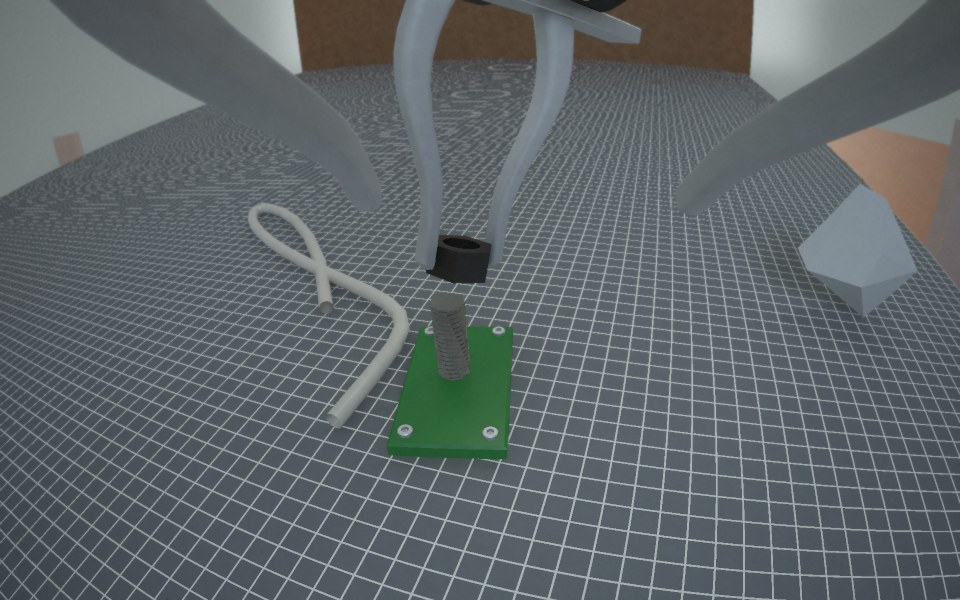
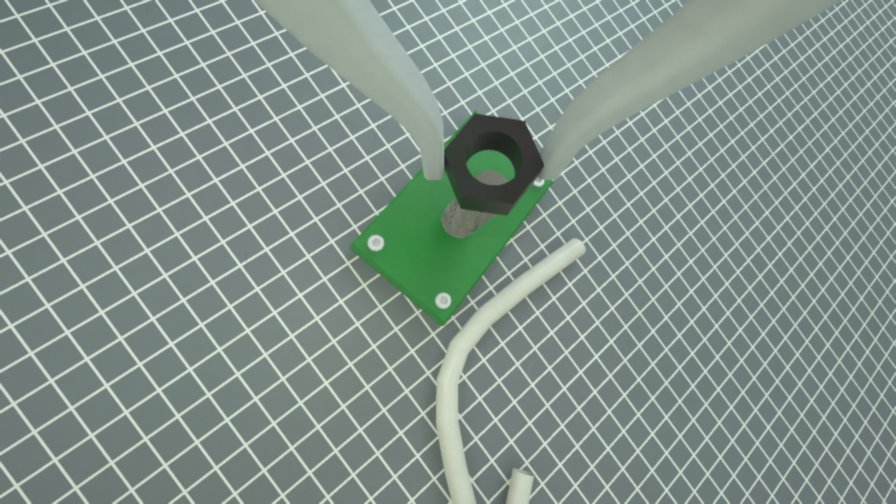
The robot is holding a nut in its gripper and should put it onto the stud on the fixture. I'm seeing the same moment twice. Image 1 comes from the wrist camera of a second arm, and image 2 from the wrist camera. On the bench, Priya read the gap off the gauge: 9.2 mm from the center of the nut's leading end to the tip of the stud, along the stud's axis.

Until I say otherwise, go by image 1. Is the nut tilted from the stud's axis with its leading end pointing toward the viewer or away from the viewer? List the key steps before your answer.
If it were straight, the nut would be seen about 61° from end-on
It's seen about 72° from end-on
Its rear end leans 72 - 61 = 11° away from the viewer, so its leading end points toward the viewer
Answer: toward
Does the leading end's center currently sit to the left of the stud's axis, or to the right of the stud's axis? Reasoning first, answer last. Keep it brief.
Leading end at (457, 273), stud at (447, 301)
Gap along the axis ≈ 9.2 mm
Pushed straight on, it lands at (459, 297)
Its miss has a component of 12.4 px to the right
Scale that way ≈ 2.98 px/mm
Offset = 12.4 / 2.98 = 4.2 mm
Answer: right
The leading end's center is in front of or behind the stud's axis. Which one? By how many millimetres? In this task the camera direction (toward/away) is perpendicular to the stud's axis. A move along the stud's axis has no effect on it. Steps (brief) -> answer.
Image 1: leading end at (457, 273), stud at (447, 301)
Image 2: leading end at (489, 174), stud at (492, 190)
Let g be the gap along the axis, d the offset away from image 1's camera, and s the offset to the right in image 1
s ≈ 4.1 mm
In image 1 it looks 8.8 mm out along the axis: 0.85 g + 0.52 d - 0.01 s = 8.8
In image 2 it looks 2.0 mm out along the axis: 0.49 g - 0.83 d - 0.26 s = 2.0
Solving: g = 9.3 mm, d = 1.8 mm
Answer: behind, 1.8 mm
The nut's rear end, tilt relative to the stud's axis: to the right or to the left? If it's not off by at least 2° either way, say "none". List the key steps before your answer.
Leading end at (457, 273)
10 mm back along its center line: (461, 244)
If it were straight, that would be at (454, 245)
The difference has a component of 6.9 px to the right
At about 3.12 px/mm, that's 6.9 / 3.12 = 2.2 mm
Its rear end leans asin(2.2 / 10) = 13° that way, so its leading end points to the left
Answer: right
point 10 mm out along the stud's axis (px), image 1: (444, 274)
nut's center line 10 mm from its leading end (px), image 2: (493, 158)
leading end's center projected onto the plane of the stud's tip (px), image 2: (476, 187)
